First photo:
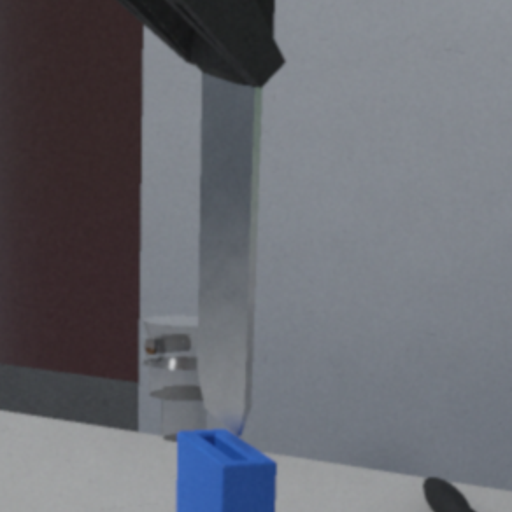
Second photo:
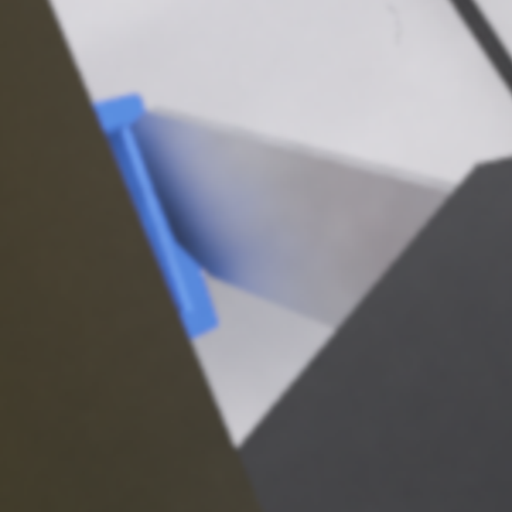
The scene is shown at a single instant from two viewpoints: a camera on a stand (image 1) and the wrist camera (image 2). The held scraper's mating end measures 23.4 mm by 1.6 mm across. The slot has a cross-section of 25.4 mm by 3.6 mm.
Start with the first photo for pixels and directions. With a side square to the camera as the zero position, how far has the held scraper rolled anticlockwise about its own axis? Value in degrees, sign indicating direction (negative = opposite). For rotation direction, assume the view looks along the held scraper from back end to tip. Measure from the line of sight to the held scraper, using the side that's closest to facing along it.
26
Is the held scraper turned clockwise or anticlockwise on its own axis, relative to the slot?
Anticlockwise
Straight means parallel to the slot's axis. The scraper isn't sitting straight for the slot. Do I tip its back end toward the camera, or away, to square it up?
Away
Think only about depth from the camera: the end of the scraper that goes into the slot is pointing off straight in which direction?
Away from the camera
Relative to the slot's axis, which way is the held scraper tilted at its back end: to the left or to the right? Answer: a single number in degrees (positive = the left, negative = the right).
0
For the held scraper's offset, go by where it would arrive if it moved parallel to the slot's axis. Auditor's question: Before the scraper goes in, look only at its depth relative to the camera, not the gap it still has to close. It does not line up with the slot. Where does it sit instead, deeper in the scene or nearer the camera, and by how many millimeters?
Deeper in the scene, 5.4 mm
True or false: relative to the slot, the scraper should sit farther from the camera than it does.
False
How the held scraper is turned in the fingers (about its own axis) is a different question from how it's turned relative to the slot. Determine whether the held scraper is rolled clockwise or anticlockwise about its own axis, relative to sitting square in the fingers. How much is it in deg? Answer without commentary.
0°
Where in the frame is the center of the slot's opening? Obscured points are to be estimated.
(224, 445)
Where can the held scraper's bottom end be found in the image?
(222, 421)
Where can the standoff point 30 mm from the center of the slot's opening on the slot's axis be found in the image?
(228, 306)
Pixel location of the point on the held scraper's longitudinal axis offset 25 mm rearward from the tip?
(225, 313)
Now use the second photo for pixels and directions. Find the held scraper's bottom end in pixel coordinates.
(153, 183)
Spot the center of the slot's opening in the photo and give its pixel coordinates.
(144, 225)
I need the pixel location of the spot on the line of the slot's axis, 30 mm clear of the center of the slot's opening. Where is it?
(266, 217)
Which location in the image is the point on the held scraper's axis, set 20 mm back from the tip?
(233, 210)
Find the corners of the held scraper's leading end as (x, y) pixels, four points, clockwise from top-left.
(127, 126), (133, 123), (178, 238), (173, 240)
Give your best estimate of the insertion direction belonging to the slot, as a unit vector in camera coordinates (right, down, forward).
[-0.69, 0.00, 0.72]
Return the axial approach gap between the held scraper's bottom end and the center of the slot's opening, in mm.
4.2
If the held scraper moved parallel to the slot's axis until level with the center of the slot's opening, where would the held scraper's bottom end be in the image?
(138, 185)
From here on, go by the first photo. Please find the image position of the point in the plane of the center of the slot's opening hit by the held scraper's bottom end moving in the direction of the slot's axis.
(222, 440)
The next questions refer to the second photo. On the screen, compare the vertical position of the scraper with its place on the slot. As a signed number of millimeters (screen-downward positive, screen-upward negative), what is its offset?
-5.4 mm
